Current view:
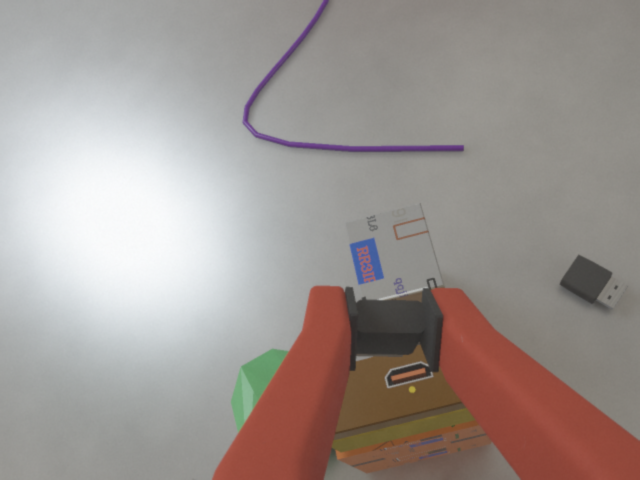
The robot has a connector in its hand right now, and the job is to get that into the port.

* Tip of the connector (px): [377, 349]
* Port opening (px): [408, 373]
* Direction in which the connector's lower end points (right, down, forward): [-0.03, 0.45, 0.89]
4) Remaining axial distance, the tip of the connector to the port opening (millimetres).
Hard to tell when looking along the axis: about 12 to 35 mm. A side view would help.
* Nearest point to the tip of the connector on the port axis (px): [398, 351]
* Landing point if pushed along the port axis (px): [389, 371]
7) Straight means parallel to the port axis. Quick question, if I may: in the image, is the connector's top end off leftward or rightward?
It is off 14° rightward.
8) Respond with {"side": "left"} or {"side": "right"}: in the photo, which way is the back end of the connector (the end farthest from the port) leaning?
{"side": "right"}
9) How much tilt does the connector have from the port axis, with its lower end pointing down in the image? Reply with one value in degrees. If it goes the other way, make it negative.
3
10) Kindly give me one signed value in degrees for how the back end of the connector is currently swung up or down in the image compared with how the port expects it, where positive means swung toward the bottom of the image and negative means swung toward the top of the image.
-3°
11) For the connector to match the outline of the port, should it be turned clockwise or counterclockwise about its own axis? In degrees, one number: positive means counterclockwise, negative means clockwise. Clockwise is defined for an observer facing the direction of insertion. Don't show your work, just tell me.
12
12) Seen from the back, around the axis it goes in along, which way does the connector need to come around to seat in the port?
Counterclockwise
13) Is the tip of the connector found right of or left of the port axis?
Left
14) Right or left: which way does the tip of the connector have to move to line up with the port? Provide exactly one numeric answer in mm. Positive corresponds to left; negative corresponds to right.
-6.0
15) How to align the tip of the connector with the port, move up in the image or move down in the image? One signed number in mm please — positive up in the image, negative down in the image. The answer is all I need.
-0.9
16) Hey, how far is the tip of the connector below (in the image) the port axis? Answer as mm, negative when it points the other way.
-0.9
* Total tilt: 14 degrees
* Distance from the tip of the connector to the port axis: 6.1 mm
